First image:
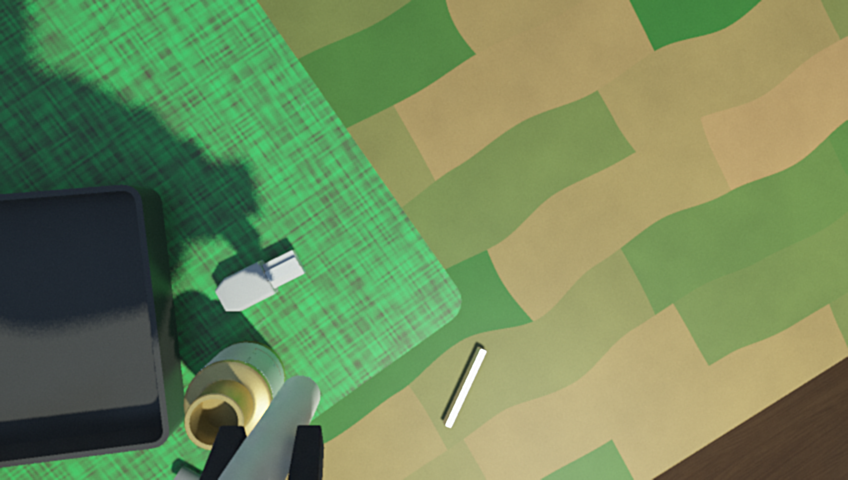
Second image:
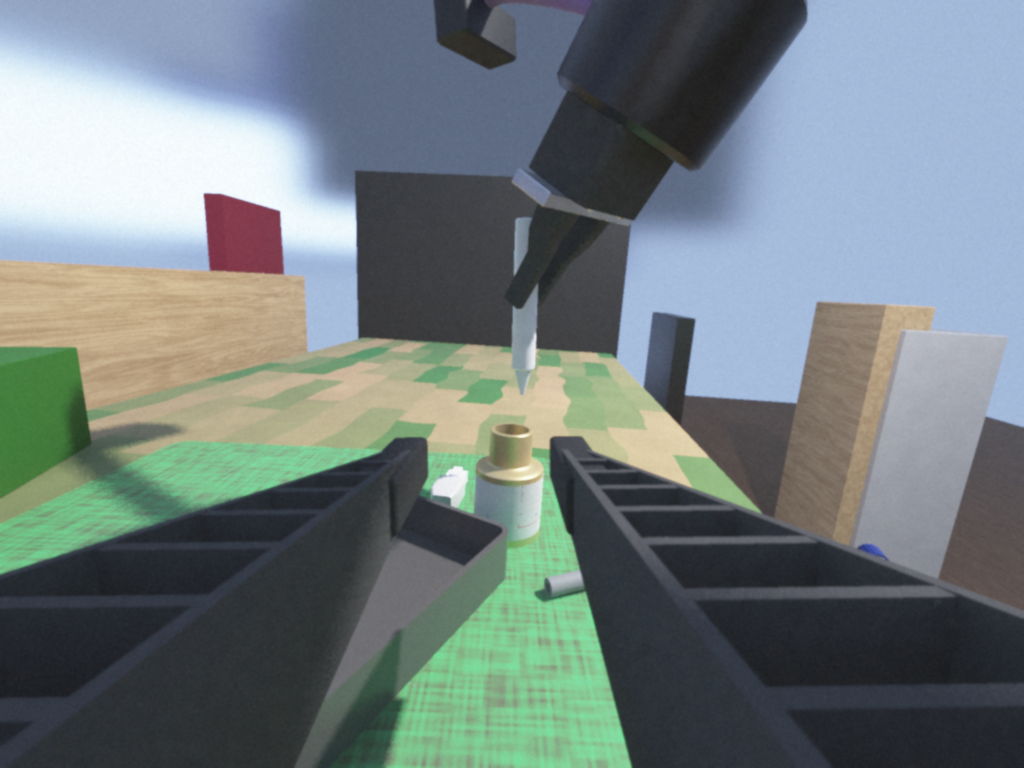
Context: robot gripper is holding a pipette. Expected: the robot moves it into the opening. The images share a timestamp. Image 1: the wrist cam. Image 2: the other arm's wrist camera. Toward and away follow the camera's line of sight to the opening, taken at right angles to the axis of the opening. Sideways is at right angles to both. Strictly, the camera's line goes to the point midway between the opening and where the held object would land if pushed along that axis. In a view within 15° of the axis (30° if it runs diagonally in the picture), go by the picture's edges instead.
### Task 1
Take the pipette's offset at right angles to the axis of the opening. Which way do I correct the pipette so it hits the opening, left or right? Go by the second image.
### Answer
left
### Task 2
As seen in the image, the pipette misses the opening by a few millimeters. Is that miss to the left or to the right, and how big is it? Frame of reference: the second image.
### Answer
To the right, 4.4 mm
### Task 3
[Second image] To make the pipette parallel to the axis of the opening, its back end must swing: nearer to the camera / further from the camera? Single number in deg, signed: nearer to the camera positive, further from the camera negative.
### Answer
-3
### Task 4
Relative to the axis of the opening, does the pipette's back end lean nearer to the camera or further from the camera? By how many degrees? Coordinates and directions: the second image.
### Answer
3° nearer
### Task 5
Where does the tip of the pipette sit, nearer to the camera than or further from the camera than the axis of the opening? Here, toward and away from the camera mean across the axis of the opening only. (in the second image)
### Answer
Further
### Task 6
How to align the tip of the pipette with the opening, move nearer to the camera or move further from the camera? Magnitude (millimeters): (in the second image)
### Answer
38.7 mm nearer
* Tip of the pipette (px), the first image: (308, 379)
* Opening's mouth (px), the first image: (213, 422)
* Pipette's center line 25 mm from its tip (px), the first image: (294, 404)
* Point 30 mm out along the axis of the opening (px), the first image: (185, 459)
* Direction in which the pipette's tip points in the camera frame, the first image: [-0.05, -0.05, 1.00]
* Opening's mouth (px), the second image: (511, 429)
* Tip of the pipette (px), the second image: (522, 394)
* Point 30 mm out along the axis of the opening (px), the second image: (515, 369)
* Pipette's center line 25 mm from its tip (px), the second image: (523, 352)
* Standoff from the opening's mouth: 8.3 mm
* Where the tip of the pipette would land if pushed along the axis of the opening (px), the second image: (521, 408)
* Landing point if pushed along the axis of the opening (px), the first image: (311, 372)
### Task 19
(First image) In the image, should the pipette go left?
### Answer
Yes
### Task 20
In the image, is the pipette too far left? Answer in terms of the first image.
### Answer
No
